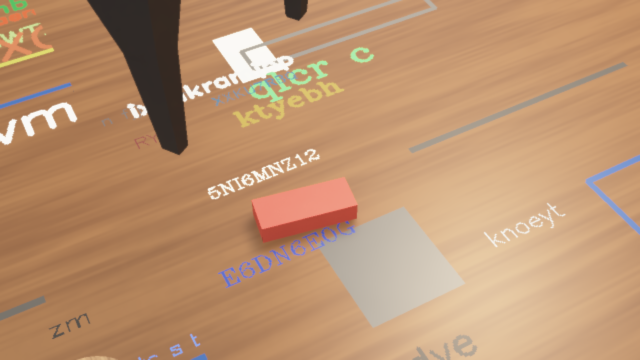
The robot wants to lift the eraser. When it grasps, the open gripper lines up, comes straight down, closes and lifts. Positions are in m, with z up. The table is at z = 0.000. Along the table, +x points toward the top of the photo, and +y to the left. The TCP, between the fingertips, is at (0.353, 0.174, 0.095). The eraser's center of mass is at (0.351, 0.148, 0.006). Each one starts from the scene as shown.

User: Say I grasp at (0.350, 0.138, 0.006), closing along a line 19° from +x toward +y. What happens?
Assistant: It's held firmly, and lifts cleanly.

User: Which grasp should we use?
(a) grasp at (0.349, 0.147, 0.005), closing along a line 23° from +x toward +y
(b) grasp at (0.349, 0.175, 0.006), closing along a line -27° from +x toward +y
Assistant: (a)

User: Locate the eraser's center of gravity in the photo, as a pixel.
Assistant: (304, 209)

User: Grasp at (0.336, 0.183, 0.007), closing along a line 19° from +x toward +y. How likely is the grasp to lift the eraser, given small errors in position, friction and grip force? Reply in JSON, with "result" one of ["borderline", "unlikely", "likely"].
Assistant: {"result": "unlikely"}

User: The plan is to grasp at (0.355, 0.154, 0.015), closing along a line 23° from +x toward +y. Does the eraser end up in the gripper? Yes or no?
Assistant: No

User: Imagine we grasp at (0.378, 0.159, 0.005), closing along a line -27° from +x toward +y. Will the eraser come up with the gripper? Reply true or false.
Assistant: false

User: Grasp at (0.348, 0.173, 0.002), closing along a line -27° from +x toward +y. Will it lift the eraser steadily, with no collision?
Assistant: No.

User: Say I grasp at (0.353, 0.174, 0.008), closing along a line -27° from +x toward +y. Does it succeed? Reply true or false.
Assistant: false

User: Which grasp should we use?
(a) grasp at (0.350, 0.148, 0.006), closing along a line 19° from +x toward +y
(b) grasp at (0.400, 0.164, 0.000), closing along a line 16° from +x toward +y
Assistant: (a)

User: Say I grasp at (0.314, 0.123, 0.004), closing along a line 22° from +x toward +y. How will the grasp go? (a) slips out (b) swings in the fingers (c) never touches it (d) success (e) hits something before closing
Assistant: e
